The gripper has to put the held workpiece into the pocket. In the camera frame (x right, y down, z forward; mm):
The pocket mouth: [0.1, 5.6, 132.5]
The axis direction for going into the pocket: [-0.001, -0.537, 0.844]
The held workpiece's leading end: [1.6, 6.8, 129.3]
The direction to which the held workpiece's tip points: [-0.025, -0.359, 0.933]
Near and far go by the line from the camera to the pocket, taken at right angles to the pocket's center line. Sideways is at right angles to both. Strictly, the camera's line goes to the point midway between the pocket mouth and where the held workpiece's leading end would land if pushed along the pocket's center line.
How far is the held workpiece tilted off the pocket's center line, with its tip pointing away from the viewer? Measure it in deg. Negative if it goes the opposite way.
11
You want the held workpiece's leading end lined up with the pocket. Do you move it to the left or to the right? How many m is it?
Left, 0.0015 m
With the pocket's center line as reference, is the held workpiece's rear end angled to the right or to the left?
Right
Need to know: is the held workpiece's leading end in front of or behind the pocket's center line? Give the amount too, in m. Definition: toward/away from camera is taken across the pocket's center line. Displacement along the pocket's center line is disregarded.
In front, 0.0007 m
